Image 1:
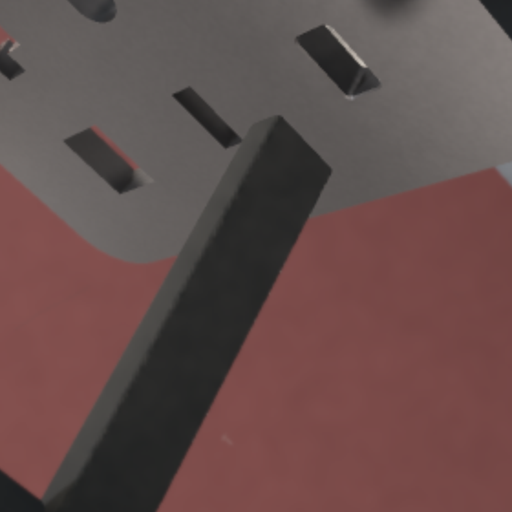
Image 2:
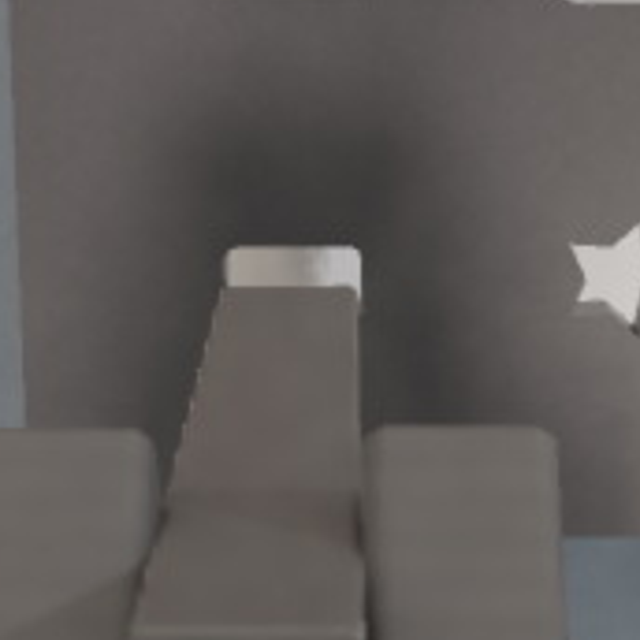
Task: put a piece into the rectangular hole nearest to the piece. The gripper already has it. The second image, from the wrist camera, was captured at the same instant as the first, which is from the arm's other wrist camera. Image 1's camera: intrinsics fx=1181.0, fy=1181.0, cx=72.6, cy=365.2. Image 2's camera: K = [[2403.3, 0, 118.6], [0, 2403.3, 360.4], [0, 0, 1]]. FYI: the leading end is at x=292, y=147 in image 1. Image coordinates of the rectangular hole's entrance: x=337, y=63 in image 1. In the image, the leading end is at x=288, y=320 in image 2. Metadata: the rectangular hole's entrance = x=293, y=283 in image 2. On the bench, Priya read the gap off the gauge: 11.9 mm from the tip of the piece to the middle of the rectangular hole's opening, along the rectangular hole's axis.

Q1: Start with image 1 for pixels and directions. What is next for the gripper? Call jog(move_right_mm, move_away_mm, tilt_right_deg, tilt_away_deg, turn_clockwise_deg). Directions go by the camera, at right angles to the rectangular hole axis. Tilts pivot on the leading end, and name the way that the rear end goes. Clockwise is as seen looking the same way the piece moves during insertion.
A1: jog(0.0, 0.0, 0, 0, 0)

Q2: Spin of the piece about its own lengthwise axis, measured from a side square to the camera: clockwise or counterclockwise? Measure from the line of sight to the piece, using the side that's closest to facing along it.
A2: Clockwise
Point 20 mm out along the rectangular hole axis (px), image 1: x=259, y=207
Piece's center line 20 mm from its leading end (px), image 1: x=208, y=303
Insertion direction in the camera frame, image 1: [0.46, -0.80, 0.38]
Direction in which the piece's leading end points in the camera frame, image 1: [0.46, -0.80, 0.38]
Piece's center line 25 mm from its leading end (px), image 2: x=277, y=418
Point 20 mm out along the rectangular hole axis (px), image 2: x=285, y=348
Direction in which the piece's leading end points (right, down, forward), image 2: [0.09, -0.22, 0.97]
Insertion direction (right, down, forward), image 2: [0.09, -0.23, 0.97]
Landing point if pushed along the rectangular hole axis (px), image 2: x=293, y=283
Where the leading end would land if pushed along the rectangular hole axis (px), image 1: x=337, y=63
